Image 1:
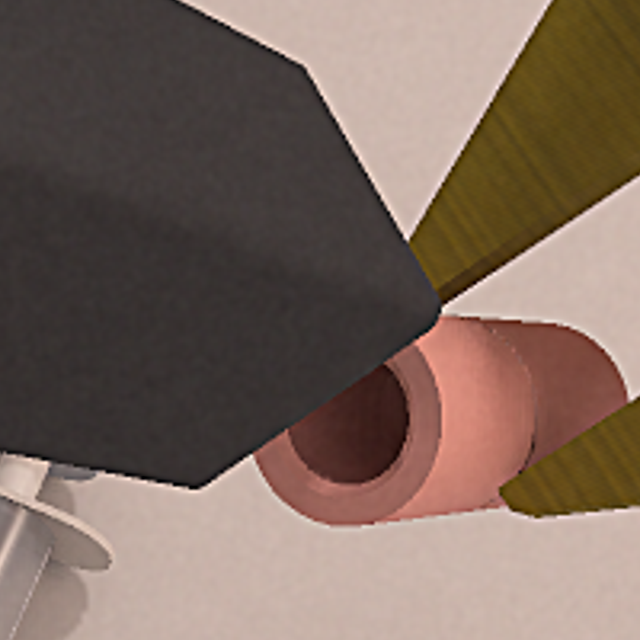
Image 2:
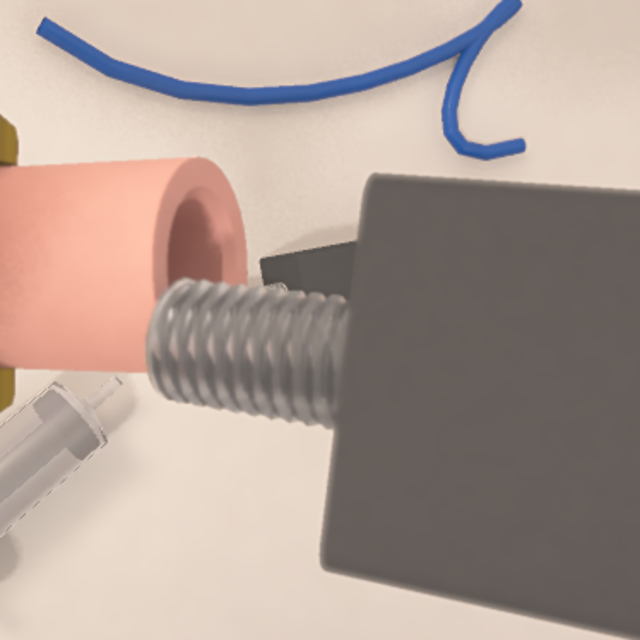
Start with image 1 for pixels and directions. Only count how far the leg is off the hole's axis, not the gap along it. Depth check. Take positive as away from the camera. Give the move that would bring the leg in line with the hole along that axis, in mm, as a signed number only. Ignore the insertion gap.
+1.5

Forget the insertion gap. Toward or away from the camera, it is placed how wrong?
Too much toward the camera

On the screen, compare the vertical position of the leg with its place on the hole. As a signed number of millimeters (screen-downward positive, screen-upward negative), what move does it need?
+8.7 mm

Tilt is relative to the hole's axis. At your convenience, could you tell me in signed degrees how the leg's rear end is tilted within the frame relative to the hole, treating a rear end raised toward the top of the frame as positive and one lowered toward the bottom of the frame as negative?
+7.2°

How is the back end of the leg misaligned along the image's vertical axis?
Tilted up
